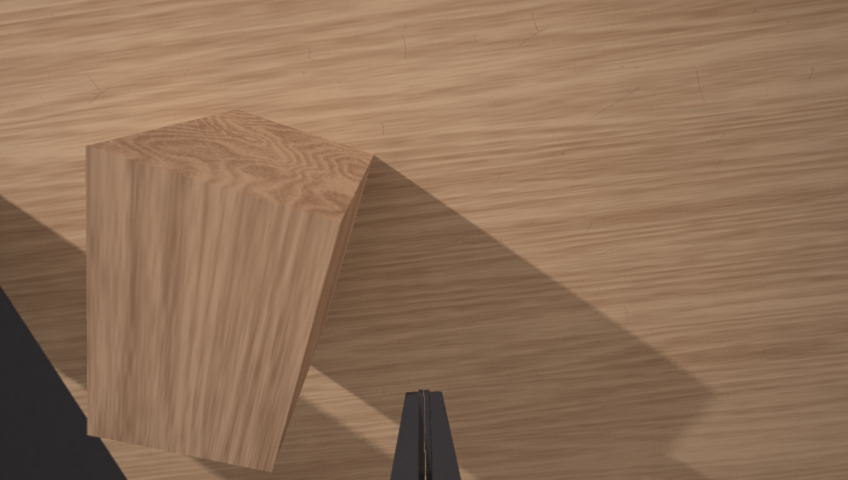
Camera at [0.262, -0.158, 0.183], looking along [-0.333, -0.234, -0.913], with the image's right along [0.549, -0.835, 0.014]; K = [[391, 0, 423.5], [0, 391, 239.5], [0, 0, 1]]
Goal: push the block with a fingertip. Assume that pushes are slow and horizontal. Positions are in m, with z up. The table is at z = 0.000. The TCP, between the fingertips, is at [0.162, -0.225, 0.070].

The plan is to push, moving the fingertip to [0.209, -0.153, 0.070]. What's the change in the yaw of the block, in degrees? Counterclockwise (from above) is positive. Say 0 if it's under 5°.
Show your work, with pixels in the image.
The push goes from [424, 402] to [311, 213].
In the image, it goes mostly up.
The center of mass is at [252, 273]. Projected to the push's height, it's at [223, 310].
The push's line passes right of the center of mass.
Pushing up, right of the center of mass, turns it counterclockwise.
Answer: 16

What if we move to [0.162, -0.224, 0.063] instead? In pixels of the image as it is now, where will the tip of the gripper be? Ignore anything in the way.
[421, 388]

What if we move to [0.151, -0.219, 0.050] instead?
[398, 379]

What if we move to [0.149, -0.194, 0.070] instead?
[338, 392]

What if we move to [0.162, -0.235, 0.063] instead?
[444, 400]

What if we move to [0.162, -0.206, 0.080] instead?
[380, 404]

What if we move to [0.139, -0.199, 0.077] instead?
[331, 431]
